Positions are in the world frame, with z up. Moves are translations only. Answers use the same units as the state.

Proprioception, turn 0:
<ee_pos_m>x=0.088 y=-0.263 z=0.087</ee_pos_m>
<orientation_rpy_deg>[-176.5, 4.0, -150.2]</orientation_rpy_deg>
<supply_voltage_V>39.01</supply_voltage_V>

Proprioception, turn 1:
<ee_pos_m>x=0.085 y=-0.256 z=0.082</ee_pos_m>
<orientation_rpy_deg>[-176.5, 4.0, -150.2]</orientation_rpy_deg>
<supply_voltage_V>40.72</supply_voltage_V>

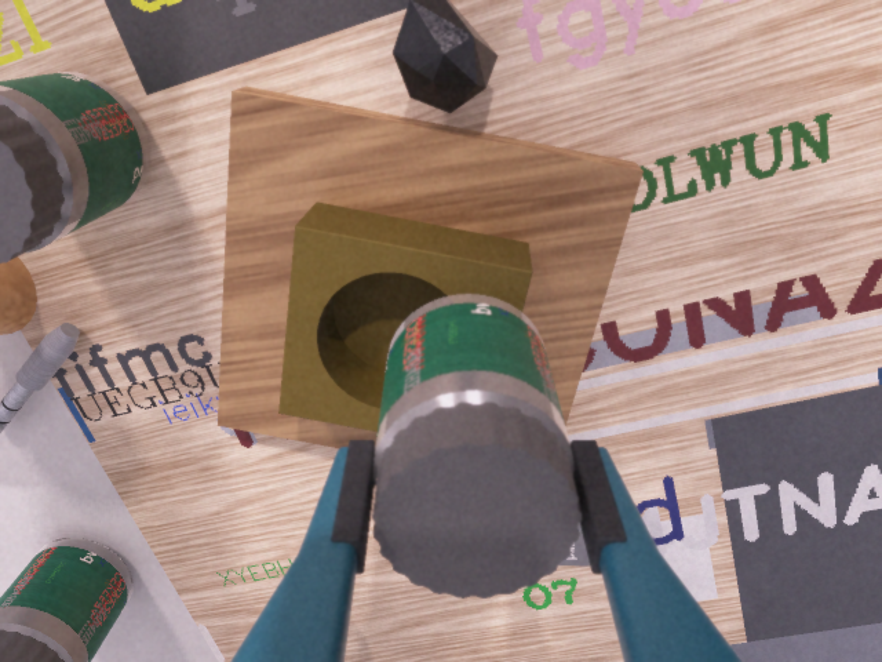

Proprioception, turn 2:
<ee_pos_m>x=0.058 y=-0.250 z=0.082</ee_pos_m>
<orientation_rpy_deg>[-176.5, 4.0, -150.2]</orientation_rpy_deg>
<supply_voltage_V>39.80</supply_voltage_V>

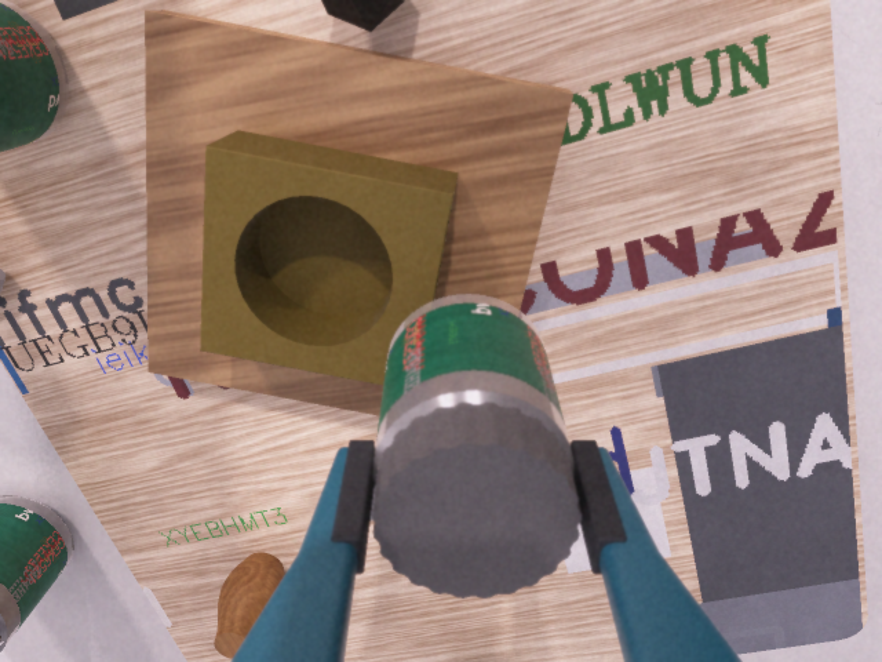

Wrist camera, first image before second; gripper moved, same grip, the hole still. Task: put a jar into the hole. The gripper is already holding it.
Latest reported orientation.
[-176.5, 4.0, -150.2]

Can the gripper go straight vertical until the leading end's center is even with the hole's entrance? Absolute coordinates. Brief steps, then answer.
Now at x=0.058 y=-0.250 z=0.082
Move by x=0.000 y=0.000 z=-0.010
x: 0.058 + 0.000 = 0.058
y: -0.250 + 0.000 = -0.250
z: 0.082 - 0.010 = 0.072
Final answer: x=0.058 y=-0.250 z=0.072
